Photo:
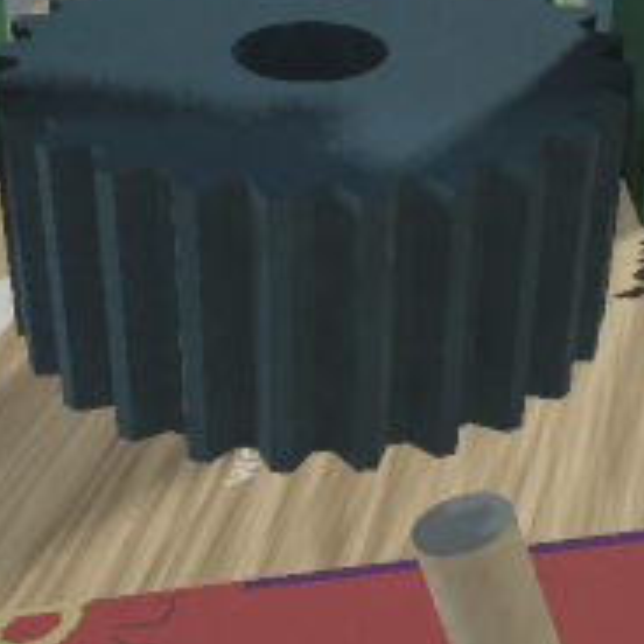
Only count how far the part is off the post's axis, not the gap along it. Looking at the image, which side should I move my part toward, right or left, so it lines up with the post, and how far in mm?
Right, 4.0 mm

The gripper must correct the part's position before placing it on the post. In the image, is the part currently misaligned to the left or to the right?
To the left

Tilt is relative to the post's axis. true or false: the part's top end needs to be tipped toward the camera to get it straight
false

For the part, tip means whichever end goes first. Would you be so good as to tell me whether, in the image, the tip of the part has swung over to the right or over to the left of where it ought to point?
It has swung 18° over to the left.

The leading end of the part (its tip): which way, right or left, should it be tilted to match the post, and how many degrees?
Right, 18°

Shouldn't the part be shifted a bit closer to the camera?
Yes

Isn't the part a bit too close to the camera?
No

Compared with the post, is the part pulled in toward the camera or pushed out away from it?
Pushed out
